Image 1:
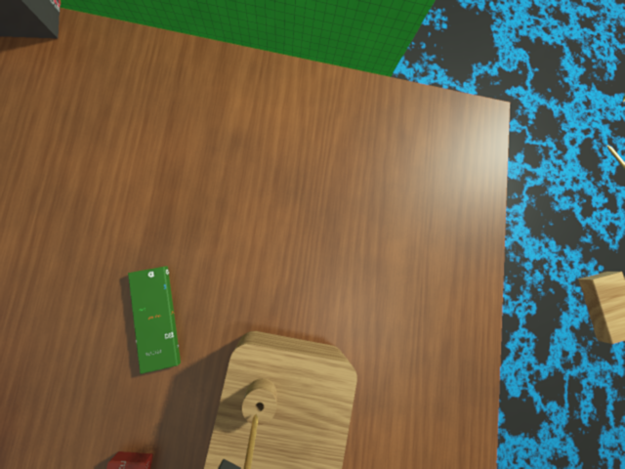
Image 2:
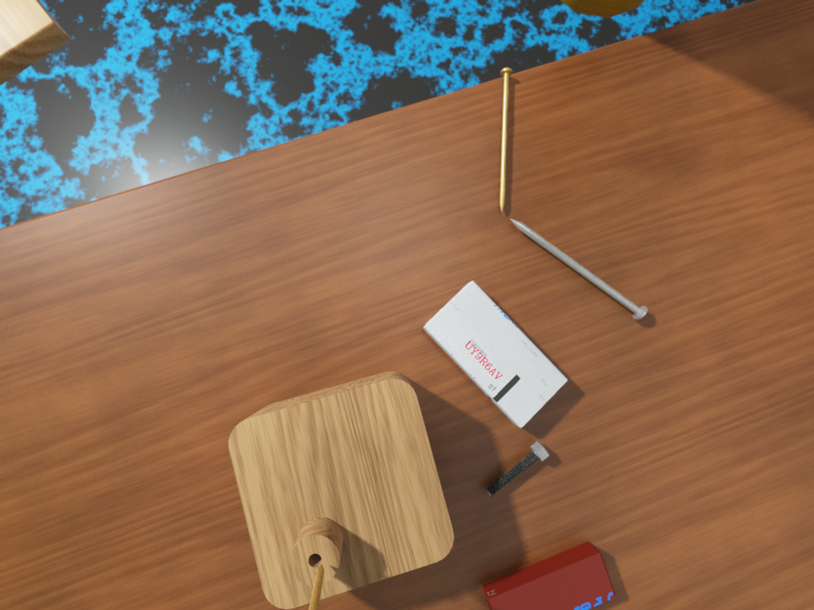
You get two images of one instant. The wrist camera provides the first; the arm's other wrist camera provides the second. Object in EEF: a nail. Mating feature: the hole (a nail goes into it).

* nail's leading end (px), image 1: [256, 414]
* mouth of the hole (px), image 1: [259, 406]
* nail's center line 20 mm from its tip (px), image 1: [251, 441]
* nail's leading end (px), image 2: [321, 564]
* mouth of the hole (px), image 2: [314, 560]
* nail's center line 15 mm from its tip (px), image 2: [316, 592]
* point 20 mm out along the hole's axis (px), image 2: [303, 599]
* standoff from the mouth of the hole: 2 mm
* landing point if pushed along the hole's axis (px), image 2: [322, 561]
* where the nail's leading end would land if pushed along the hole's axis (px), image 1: [256, 411]

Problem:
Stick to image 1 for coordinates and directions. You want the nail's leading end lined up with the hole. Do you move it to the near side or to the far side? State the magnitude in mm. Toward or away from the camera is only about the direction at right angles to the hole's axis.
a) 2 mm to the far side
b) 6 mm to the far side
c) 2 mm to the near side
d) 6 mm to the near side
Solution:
c

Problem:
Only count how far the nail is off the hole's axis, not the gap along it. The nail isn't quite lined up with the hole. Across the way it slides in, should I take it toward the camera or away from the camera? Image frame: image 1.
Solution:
toward

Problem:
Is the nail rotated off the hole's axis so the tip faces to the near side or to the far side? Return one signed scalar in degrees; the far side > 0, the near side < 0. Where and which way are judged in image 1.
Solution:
-3

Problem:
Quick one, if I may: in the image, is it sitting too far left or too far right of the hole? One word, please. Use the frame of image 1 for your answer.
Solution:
left

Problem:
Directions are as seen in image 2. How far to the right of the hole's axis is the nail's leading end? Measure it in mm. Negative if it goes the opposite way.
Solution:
3
